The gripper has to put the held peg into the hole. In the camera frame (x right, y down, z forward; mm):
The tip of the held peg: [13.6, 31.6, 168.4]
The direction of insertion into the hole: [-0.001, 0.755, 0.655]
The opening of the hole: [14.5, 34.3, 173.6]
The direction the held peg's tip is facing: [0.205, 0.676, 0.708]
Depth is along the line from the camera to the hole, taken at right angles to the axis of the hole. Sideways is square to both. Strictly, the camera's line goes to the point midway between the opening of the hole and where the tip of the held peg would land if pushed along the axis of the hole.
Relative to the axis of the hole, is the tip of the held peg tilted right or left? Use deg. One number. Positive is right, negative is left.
11

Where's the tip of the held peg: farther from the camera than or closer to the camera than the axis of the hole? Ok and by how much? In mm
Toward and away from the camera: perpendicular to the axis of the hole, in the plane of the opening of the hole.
2 mm closer

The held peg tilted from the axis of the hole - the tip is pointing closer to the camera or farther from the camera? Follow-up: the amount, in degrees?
7 degrees farther

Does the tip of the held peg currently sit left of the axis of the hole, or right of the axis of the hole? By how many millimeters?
1 mm left
